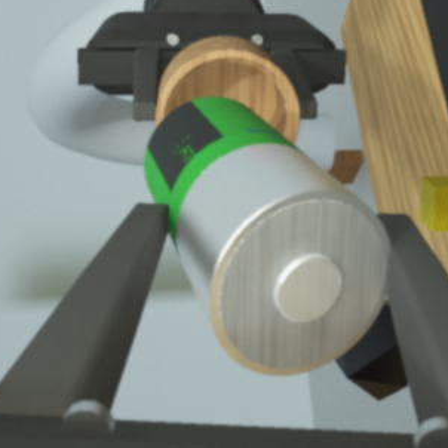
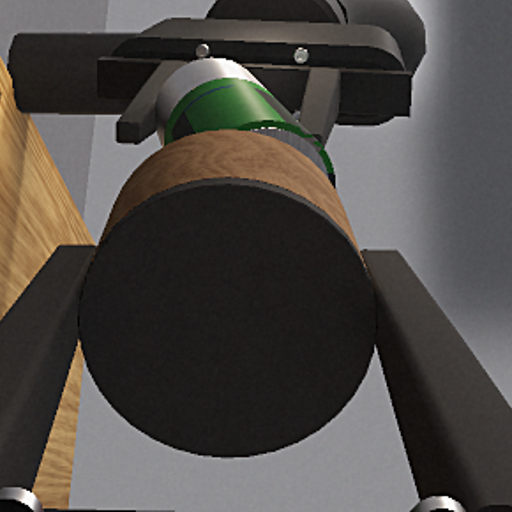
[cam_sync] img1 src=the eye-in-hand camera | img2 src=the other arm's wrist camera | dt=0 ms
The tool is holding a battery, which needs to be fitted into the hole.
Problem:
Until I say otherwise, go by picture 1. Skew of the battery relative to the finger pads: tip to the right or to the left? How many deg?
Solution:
left, 22 degrees
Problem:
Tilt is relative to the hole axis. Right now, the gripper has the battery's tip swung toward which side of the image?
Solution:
Left
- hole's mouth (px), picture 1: (229, 121)
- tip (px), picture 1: (208, 159)
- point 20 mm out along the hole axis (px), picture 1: (235, 144)
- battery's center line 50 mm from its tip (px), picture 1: (281, 253)
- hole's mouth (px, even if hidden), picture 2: (228, 245)
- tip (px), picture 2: (262, 195)
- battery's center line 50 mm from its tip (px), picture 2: (217, 123)
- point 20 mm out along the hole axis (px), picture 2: (228, 200)
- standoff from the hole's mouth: 26.6 mm
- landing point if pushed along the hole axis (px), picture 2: (269, 253)
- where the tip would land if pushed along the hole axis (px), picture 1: (204, 125)
